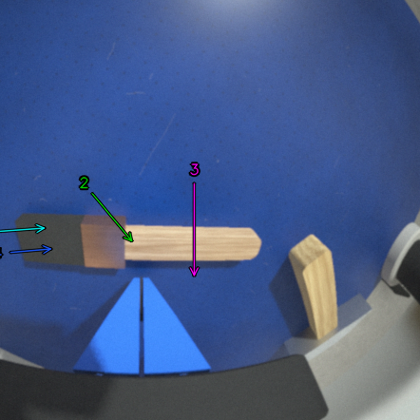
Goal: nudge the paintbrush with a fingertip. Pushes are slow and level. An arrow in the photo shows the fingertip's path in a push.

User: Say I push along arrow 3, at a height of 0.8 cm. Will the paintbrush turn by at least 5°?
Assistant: Yes
